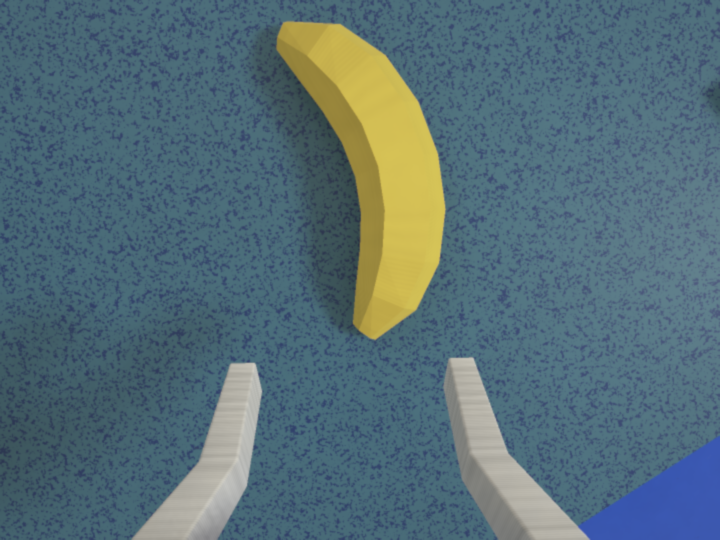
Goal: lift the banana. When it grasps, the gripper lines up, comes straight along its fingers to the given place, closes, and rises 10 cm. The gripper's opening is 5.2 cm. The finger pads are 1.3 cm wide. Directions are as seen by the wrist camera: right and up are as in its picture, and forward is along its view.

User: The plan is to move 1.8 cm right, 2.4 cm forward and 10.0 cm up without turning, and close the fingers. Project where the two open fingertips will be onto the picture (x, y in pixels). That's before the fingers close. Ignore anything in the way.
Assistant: (329, 56) and (486, 55)

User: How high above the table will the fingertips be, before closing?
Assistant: 4.8 cm

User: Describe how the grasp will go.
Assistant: The fingers miss it, and close on air.

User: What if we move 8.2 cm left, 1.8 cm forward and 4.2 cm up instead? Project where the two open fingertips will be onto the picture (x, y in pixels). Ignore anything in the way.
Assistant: (10, 231) and (176, 228)

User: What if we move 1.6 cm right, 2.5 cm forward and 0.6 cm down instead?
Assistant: (322, 378) and (478, 374)

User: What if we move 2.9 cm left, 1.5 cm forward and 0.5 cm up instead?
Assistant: (174, 349) and (342, 345)
